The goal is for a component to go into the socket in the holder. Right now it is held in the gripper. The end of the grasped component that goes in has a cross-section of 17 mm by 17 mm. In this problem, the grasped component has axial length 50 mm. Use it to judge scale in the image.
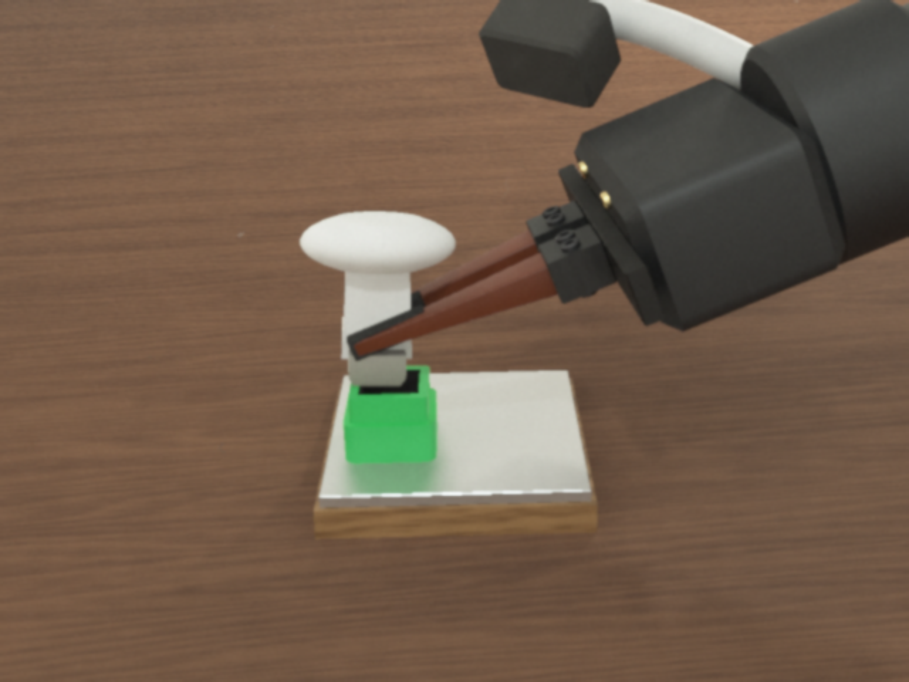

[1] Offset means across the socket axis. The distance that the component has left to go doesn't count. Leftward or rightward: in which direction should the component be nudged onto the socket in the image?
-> Rightward

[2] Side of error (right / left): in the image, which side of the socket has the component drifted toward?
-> Left

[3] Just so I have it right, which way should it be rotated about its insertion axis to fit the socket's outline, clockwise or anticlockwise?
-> Clockwise

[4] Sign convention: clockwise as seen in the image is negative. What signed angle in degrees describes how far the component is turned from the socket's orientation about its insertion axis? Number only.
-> 5.5

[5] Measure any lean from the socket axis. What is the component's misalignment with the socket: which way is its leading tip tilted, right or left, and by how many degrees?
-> Left, 3.8 degrees

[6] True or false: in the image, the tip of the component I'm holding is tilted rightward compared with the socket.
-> False

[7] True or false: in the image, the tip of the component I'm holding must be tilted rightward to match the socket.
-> True

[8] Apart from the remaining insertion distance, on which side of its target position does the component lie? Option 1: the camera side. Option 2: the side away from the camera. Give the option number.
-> 2
